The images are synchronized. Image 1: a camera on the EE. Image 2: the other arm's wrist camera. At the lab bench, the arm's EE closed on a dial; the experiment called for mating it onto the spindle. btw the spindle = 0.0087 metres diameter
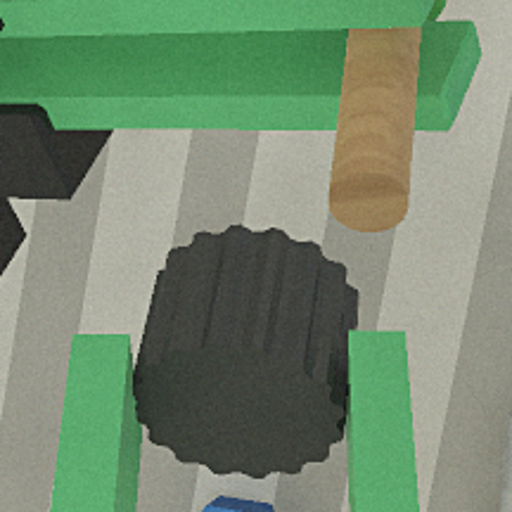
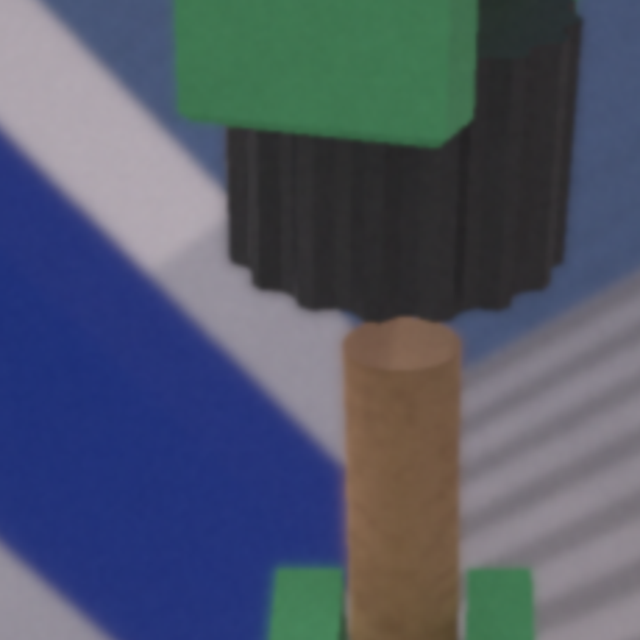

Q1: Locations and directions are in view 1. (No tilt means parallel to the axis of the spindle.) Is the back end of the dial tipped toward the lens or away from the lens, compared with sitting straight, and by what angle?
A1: Away from the lens, 3°
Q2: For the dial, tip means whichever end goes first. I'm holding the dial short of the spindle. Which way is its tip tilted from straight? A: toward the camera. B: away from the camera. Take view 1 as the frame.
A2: A
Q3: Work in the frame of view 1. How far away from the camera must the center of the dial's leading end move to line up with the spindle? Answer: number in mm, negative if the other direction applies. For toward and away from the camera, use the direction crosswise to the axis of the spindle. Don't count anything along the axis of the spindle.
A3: -4.1
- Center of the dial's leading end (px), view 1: (257, 297)
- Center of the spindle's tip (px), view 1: (368, 203)
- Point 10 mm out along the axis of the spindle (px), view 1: (361, 268)
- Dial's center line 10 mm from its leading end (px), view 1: (244, 371)
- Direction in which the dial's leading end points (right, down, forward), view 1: [0.13, -0.74, 0.66]
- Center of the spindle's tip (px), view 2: (401, 343)
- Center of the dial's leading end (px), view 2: (396, 247)
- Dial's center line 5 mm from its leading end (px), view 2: (398, 173)
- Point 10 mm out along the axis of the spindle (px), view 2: (399, 212)
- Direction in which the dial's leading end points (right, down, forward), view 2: [-0.05, 0.84, 0.55]
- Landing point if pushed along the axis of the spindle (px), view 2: (398, 415)
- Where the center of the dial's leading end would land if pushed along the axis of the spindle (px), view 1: (270, 218)
